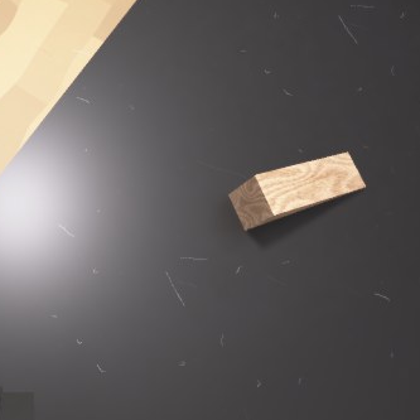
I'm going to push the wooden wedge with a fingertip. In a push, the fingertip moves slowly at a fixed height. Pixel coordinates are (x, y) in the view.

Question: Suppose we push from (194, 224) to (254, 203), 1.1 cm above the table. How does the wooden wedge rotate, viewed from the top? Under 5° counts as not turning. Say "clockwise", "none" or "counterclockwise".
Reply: none
